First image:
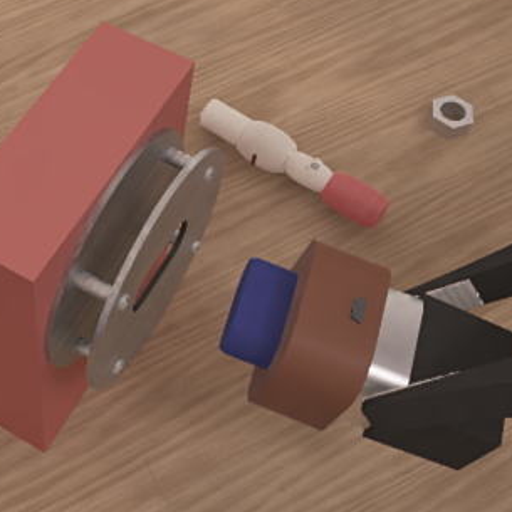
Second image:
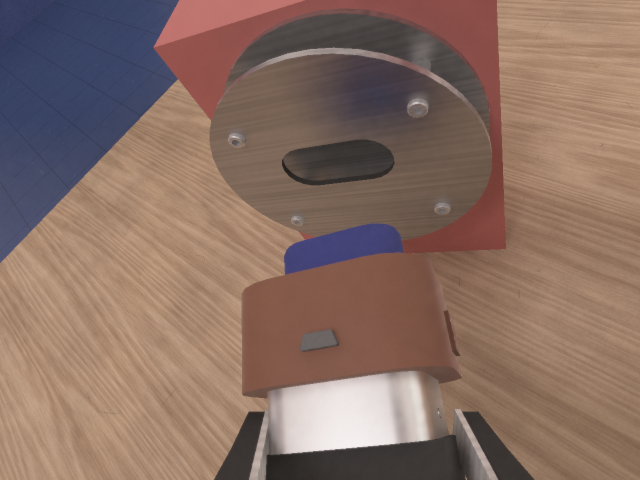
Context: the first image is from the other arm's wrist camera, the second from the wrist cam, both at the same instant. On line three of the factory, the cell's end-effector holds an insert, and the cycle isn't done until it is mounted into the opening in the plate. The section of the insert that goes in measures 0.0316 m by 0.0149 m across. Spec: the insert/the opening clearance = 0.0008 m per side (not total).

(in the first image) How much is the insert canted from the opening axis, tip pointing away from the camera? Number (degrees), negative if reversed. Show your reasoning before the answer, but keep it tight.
If it were straight, the insert would be seen about 83° from end-on
It's seen about 97° from end-on
Its tail end leans 97 - 83 = 14° farther from the camera, so its tip points closer to the camera
Final answer: -14

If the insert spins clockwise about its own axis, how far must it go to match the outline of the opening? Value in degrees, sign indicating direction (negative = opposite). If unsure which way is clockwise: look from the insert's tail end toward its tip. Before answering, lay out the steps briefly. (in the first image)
Across its tip, its midline runs from (221, 346) to (248, 261)
Matched to the opening, that would run from (221, 346) to (248, 261)
So it's rolled about 0°
Final answer: 0

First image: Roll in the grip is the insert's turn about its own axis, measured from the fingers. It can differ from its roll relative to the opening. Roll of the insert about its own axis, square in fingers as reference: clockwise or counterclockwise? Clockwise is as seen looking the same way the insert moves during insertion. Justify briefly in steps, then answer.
Across its tip, its midline runs from (221, 346) to (248, 261)
Square in the fingers, that would run from (227, 335) to (242, 271)
So it's rolled about 22° counterclockwise
Final answer: counterclockwise

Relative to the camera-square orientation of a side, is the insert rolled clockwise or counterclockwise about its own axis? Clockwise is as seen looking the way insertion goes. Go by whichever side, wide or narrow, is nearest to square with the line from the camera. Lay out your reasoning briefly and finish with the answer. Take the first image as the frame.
Across its tip, its midline runs from (221, 346) to (248, 261)
Square to the camera, that would run from (217, 350) to (254, 255)
So it's rolled about 29° clockwise
Final answer: clockwise

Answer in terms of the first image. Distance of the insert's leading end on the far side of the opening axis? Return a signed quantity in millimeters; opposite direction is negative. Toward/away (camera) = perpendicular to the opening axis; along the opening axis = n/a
5.5

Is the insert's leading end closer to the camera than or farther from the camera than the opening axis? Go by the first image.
farther

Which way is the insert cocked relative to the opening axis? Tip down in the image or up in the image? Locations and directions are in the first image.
down

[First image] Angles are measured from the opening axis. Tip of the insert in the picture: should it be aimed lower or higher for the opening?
higher

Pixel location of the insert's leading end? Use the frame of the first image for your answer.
(235, 302)

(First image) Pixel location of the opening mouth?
(160, 265)

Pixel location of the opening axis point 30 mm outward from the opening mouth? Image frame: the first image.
(253, 313)

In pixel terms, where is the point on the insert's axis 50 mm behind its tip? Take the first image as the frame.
(399, 367)

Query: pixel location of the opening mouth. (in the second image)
(336, 164)

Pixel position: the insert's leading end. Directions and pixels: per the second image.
(340, 243)

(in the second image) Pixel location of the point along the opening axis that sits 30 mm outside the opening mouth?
(319, 257)

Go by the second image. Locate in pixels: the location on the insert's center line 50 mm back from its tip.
(365, 456)

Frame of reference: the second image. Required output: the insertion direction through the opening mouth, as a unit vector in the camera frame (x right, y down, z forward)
[0.15, -0.86, 0.48]

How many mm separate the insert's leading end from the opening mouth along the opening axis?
23.6 mm

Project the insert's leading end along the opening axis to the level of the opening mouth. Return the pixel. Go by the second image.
(351, 173)

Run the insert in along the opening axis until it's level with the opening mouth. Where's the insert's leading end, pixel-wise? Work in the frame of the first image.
(164, 265)

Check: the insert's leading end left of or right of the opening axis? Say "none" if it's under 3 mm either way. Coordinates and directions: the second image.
right

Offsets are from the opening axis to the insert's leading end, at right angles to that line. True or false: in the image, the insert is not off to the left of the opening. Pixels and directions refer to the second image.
True
